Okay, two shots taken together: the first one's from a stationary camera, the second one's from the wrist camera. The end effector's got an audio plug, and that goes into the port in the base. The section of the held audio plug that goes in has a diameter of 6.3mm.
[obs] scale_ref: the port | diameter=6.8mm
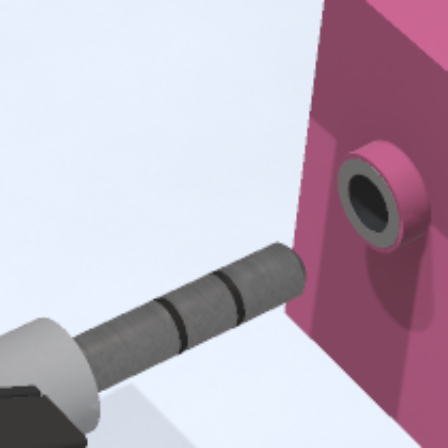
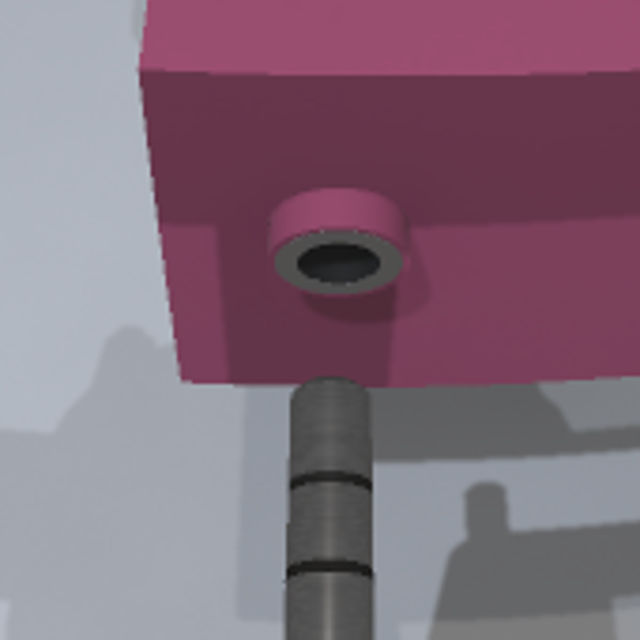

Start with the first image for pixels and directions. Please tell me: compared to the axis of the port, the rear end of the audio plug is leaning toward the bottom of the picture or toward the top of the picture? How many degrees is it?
1° up
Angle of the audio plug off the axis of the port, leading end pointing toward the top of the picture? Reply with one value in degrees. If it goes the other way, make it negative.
-1
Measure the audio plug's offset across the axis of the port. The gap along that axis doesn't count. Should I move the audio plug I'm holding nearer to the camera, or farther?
I should move it nearer.
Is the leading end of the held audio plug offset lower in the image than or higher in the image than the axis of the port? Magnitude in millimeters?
2.6 mm lower
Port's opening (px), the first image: (368, 203)
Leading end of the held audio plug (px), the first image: (293, 266)
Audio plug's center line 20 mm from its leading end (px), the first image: (142, 337)
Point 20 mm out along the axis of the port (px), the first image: (220, 275)
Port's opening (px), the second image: (338, 263)
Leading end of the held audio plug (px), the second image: (330, 387)
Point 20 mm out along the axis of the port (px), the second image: (339, 483)
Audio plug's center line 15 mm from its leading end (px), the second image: (329, 554)
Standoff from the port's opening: 9.3 mm
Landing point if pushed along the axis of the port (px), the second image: (331, 292)
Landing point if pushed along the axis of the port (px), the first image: (360, 233)
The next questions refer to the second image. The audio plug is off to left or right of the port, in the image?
Left
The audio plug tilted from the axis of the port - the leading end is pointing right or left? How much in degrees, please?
0°
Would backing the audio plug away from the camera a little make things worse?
Yes
